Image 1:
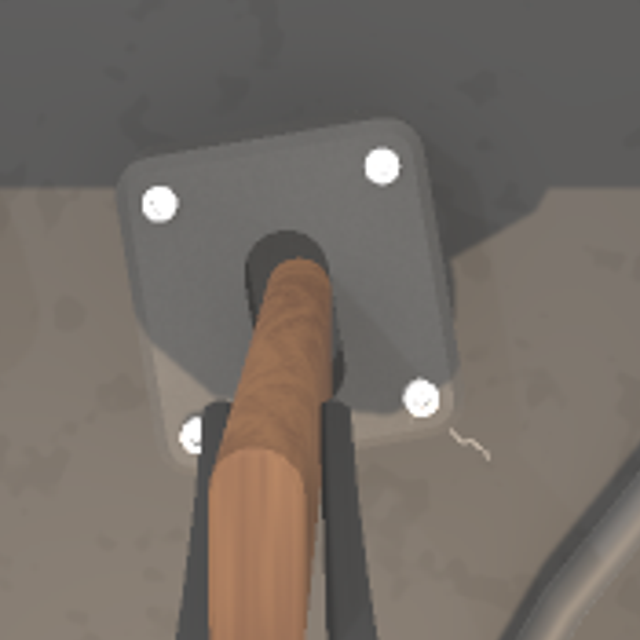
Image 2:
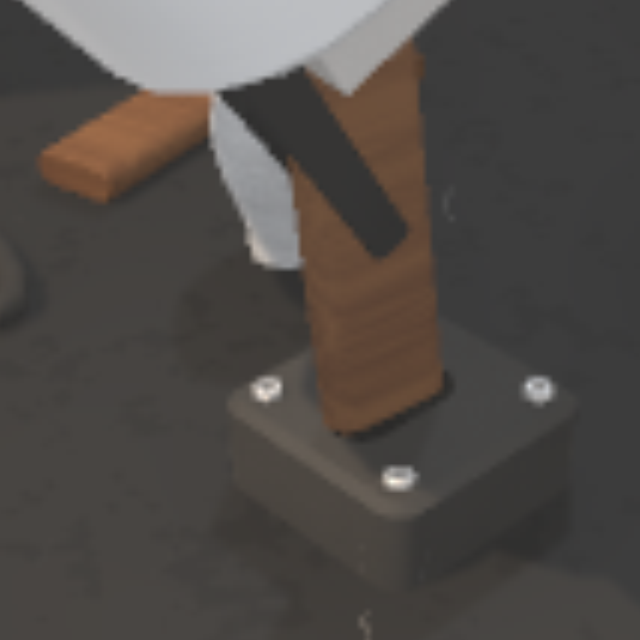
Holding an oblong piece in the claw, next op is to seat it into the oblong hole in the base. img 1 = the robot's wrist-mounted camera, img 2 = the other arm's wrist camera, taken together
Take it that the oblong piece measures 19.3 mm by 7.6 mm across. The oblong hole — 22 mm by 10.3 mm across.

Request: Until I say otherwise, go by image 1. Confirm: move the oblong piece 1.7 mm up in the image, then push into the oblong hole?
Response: No. Tilt the oblong piece's back end 4° right and 3° up in the image, pivoting on its leading end. Turn it 10° counterclockwise, as seen from its back end. Then make that move, and slide it straight in.
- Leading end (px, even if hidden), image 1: (299, 336)
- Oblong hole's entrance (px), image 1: (294, 320)
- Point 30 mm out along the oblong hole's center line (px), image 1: (298, 396)
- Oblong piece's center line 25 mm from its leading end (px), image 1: (285, 414)
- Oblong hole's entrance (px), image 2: (390, 401)
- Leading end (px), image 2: (383, 403)
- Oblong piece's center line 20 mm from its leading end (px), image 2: (370, 284)
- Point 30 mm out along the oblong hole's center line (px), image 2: (391, 222)
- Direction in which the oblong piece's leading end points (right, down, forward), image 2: [0.08, 0.80, 0.59]
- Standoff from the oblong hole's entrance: 0.8 mm
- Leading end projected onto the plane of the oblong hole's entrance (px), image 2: (383, 407)
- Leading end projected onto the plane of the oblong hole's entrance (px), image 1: (299, 334)
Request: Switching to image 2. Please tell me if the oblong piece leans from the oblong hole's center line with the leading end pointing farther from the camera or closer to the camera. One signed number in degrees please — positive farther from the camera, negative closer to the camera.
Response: -2
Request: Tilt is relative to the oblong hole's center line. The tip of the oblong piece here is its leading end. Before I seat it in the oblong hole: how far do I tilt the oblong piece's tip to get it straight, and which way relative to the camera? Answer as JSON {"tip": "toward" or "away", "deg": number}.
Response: {"tip": "away", "deg": 2}
